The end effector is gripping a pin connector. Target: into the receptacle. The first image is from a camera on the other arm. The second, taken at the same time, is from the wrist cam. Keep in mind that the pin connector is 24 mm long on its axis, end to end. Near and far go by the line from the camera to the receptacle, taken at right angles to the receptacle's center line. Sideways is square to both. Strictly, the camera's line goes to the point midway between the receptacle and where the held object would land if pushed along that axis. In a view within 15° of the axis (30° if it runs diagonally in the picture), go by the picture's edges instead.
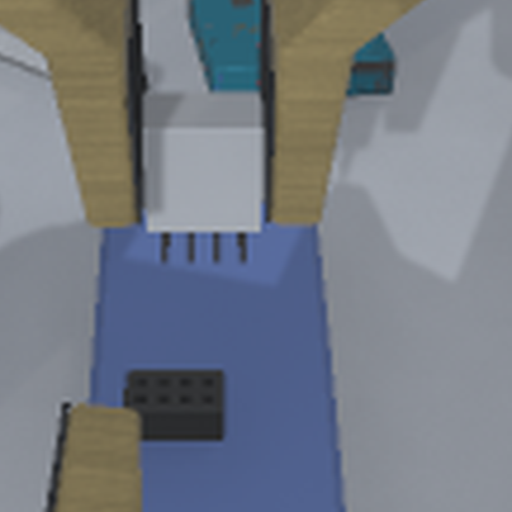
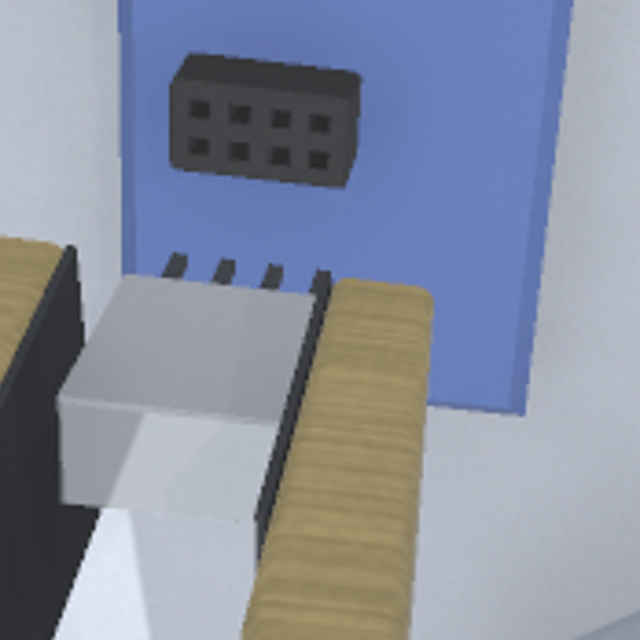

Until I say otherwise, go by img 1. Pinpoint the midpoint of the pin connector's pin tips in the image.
x=203, y=252
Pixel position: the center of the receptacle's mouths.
x=174, y=389
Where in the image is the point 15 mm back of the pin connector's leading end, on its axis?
x=203, y=167
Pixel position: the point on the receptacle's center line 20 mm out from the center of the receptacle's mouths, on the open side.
x=172, y=296
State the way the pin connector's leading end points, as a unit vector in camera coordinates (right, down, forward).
[0.04, 0.61, 0.79]
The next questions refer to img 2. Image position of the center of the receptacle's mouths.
x=259, y=136
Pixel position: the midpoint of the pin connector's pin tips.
x=251, y=289
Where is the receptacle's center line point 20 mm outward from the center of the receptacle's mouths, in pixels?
x=213, y=233
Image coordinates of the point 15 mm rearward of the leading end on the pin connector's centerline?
x=209, y=391
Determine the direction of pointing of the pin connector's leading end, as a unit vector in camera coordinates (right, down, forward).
[0.01, -0.51, 0.86]
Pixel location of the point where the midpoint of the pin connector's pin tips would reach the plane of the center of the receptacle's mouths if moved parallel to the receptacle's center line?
x=310, y=142
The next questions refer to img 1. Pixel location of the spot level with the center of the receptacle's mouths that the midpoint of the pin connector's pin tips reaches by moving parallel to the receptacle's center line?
x=203, y=389
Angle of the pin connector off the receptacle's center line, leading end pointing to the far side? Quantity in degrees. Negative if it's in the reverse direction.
0.2
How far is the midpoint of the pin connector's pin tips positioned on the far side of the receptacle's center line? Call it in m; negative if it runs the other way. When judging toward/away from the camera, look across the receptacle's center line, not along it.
0.0000
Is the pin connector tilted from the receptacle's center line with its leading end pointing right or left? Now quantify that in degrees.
0.3 degrees right
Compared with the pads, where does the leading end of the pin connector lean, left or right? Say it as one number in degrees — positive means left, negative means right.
0.6
